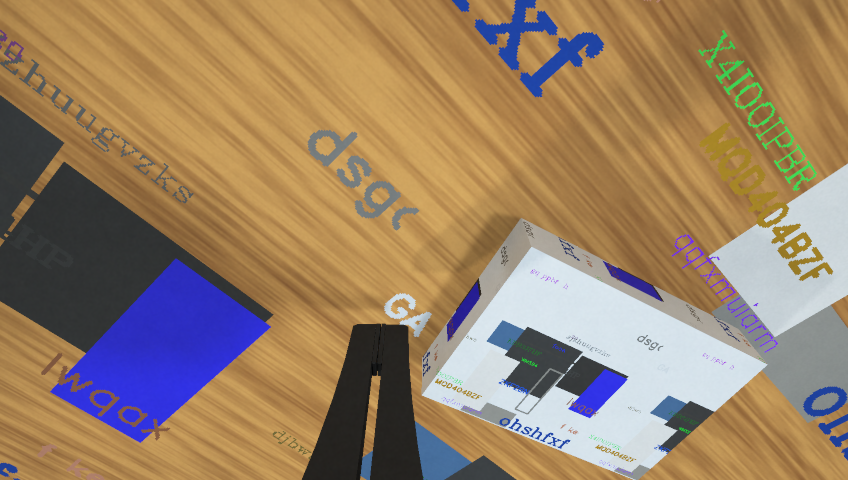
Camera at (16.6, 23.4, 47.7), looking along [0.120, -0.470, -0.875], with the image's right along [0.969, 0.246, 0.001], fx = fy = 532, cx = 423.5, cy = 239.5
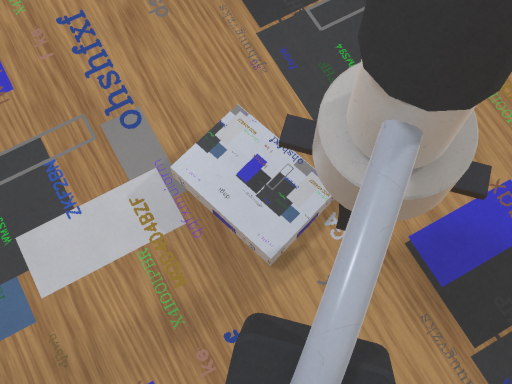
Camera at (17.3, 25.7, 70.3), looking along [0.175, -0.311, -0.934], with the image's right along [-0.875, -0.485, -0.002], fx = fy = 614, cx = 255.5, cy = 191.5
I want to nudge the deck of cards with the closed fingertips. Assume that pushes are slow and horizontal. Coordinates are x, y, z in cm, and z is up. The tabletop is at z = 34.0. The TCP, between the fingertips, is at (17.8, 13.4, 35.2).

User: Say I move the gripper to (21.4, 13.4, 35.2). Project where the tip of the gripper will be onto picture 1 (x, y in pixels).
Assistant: (498, 352)

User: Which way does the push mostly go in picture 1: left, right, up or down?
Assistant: right

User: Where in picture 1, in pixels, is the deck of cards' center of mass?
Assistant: (584, 361)

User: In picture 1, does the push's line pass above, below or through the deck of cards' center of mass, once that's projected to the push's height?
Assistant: Through it

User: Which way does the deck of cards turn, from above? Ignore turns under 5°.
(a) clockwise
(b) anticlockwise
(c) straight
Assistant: c
